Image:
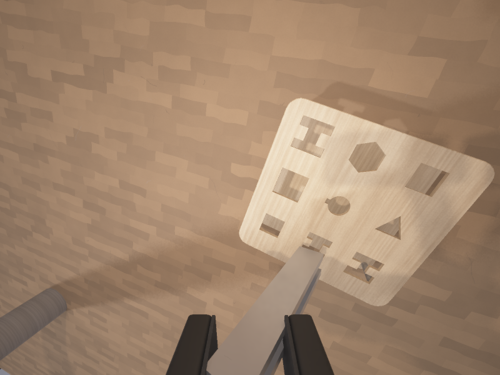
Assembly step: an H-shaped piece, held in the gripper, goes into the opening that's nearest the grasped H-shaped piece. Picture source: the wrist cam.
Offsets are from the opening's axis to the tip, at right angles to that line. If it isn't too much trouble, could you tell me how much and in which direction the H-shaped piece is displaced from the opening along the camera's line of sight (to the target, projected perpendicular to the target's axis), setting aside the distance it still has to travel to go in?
3.8 mm away from the camera
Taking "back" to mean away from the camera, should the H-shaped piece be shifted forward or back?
forward
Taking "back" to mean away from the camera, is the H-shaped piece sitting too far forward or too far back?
too far back
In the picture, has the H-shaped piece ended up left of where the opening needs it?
Yes
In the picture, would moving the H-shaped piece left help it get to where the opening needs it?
No
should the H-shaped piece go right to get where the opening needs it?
yes
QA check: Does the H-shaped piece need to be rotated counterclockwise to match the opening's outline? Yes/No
No
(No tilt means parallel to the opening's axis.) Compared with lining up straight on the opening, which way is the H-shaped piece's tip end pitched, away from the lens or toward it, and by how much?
Away from the lens, 5°
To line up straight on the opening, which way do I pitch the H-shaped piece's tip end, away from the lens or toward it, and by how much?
Toward the lens, 5°
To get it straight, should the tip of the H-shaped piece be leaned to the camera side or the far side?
Lean it 5° to the camera side.
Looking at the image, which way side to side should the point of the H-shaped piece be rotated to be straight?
Left
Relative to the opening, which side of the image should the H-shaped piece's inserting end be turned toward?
Left
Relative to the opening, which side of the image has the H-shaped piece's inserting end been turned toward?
Right
